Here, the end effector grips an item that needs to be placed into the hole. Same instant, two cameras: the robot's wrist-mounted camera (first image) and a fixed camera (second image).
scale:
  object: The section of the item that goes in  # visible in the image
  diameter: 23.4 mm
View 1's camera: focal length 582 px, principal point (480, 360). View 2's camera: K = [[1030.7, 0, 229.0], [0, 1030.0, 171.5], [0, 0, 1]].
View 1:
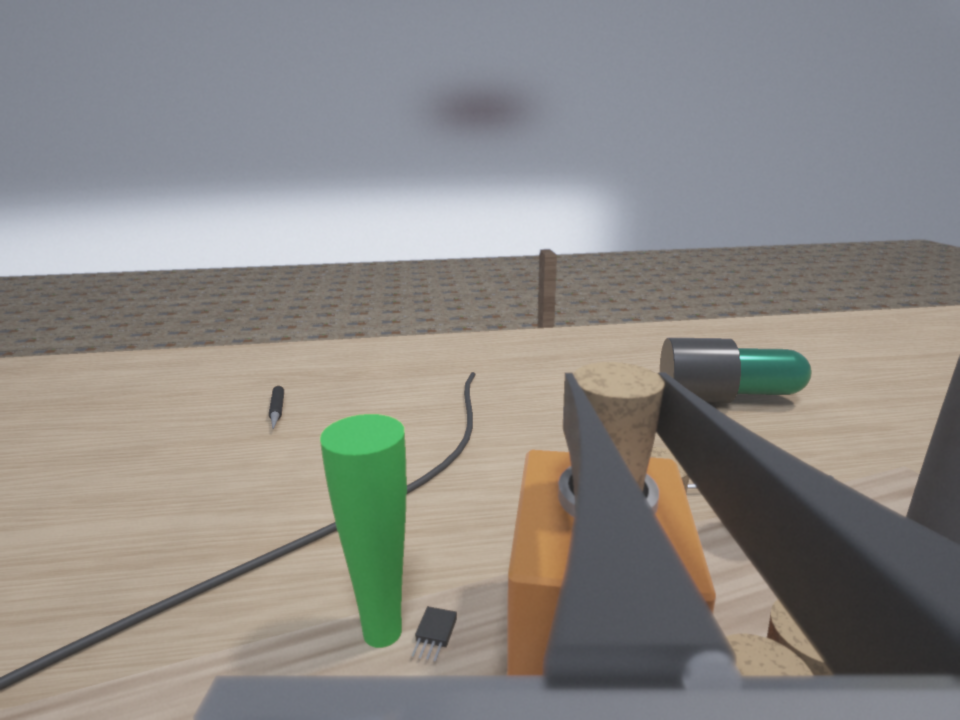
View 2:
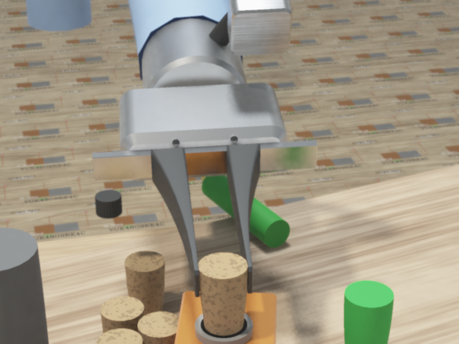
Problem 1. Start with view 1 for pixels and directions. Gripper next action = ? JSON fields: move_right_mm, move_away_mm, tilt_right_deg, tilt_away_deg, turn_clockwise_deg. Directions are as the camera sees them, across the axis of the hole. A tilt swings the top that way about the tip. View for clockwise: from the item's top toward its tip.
{"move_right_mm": 0.0, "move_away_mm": 0.0, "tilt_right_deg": 0, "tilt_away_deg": 0, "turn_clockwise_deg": 0}
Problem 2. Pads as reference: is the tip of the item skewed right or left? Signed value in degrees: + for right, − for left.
0
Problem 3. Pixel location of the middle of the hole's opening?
(608, 485)
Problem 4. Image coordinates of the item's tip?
(608, 485)
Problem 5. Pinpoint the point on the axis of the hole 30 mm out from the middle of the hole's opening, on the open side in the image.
(615, 396)
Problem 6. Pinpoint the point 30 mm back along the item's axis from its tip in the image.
(616, 395)
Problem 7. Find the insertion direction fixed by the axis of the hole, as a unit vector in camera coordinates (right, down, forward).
[0.01, 0.93, 0.37]
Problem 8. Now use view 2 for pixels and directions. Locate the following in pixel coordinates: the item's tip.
(223, 324)
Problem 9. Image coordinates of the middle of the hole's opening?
(223, 324)
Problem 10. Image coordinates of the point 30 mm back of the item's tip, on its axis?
(223, 274)
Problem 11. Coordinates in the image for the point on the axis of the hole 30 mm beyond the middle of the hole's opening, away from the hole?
(223, 274)
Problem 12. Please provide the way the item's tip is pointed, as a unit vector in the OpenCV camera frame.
[0.01, 0.89, 0.45]
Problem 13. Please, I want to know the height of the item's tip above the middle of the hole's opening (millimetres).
0.2 mm
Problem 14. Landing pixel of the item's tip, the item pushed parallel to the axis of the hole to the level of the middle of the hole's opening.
(223, 324)
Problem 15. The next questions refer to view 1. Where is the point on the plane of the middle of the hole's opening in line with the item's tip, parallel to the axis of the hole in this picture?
(608, 485)
